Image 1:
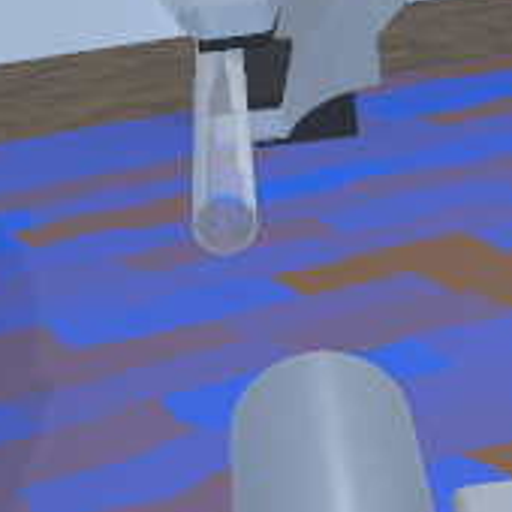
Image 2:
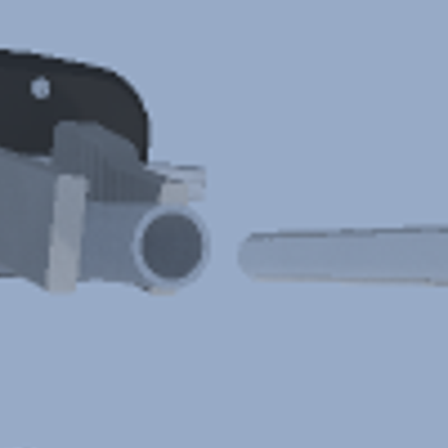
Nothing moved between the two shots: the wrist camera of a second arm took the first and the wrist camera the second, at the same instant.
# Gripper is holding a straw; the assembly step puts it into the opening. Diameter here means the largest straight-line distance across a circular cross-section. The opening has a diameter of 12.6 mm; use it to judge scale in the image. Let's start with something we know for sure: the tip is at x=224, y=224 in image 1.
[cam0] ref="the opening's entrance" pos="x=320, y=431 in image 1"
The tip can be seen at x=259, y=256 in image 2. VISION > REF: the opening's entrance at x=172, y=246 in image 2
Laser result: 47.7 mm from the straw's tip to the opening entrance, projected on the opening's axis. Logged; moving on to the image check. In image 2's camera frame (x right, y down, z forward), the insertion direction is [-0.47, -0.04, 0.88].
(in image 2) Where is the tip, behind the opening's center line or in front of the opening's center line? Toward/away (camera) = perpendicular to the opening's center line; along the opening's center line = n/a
In front
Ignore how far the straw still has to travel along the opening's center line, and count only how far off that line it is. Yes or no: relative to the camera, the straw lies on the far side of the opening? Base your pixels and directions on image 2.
No
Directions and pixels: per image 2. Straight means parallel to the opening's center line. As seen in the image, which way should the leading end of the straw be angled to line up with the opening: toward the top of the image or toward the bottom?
top
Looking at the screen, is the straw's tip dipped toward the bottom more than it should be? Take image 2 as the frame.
Yes
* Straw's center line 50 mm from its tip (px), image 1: x=220, y=98
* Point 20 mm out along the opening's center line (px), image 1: x=306, y=329
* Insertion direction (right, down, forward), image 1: [-0.01, 0.51, -0.86]
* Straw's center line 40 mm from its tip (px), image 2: x=408, y=256
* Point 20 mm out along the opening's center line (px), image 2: x=221, y=249
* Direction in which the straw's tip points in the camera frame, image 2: [-0.47, -0.01, 0.88]
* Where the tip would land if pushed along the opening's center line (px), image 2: x=134, y=248
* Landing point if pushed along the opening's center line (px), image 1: x=234, y=436
